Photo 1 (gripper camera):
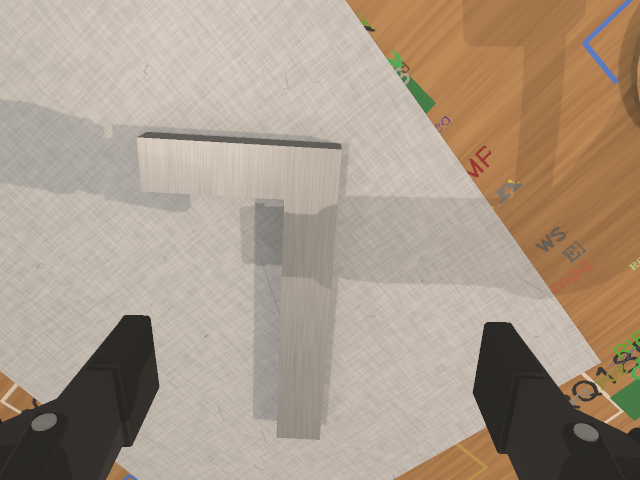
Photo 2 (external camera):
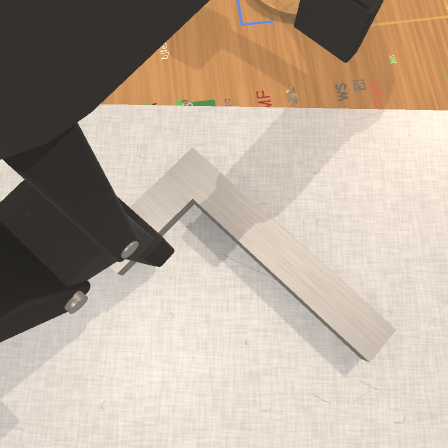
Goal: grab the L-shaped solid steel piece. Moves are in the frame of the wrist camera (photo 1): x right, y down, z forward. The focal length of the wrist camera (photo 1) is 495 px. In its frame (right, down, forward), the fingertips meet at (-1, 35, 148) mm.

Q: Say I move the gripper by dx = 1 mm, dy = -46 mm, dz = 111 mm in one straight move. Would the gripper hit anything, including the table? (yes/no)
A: yes

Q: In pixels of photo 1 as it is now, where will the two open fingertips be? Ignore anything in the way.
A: (227, 216) and (411, 219)

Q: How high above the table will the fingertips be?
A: -18 mm
